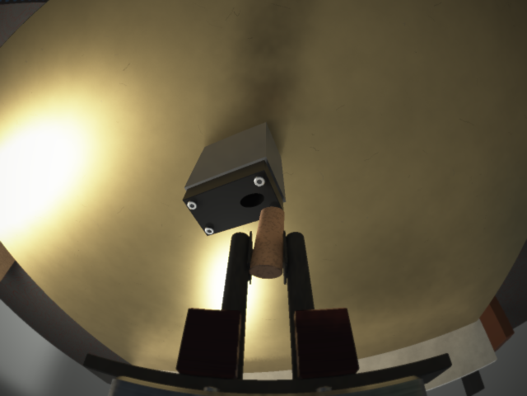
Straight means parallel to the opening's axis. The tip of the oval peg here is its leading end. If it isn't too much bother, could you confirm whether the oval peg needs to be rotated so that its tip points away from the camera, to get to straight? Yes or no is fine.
No
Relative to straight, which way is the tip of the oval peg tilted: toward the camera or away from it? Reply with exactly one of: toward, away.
away
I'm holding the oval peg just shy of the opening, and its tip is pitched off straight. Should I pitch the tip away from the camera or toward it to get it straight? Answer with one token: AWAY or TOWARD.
TOWARD
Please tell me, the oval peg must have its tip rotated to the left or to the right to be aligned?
To the left.
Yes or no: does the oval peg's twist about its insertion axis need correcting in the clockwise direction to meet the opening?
No
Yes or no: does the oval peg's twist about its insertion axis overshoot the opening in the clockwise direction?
Yes
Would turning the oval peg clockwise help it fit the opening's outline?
No.
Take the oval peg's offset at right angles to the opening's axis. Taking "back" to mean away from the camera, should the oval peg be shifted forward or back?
forward
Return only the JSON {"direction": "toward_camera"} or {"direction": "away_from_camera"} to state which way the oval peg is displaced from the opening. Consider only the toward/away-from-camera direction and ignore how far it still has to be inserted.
{"direction": "away_from_camera"}
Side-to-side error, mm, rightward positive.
13.6 mm
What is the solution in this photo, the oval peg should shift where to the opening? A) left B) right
A
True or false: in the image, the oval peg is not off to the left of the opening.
True
